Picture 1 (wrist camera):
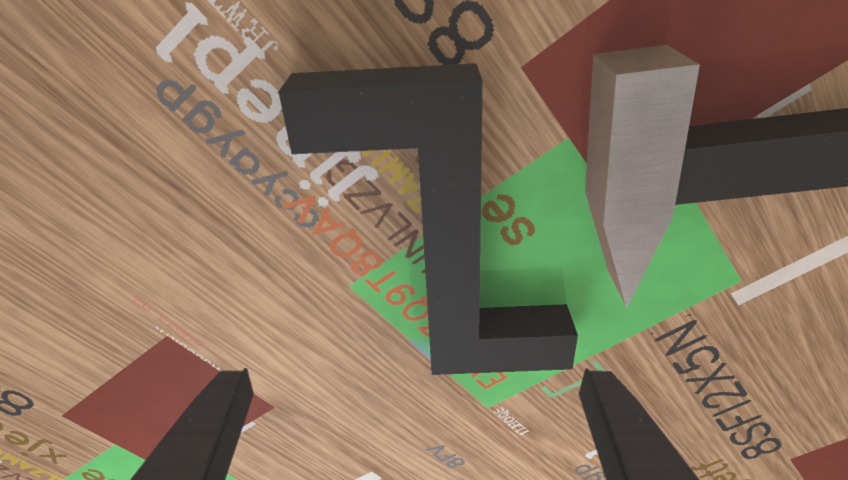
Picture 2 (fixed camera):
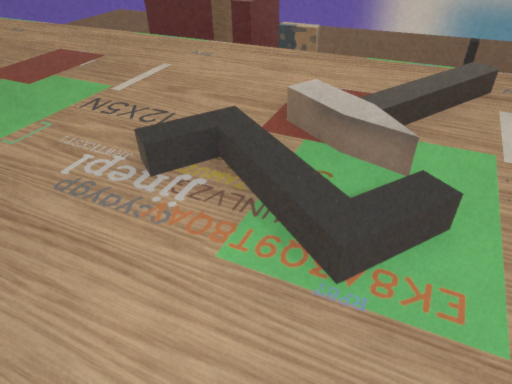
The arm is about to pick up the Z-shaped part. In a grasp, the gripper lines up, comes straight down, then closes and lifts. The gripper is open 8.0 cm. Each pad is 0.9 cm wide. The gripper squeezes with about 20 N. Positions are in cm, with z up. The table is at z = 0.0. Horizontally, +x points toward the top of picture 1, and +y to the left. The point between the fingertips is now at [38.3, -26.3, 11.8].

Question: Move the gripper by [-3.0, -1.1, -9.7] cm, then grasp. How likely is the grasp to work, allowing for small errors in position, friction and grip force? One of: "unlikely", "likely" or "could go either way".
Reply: could go either way

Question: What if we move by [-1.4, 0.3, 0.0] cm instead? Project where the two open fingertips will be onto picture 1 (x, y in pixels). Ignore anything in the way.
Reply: [248, 417] and [560, 417]

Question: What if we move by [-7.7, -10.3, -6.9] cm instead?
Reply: [562, 375] and [744, 375]
